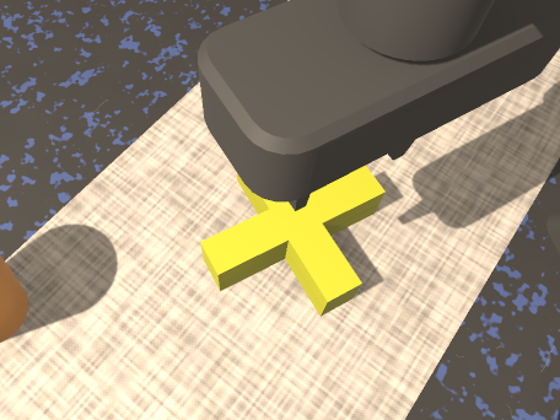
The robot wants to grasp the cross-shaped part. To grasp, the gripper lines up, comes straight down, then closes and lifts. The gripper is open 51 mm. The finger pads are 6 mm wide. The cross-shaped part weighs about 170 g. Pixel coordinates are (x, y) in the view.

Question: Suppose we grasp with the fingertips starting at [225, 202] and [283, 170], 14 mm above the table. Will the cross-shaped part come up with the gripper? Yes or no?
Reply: Yes
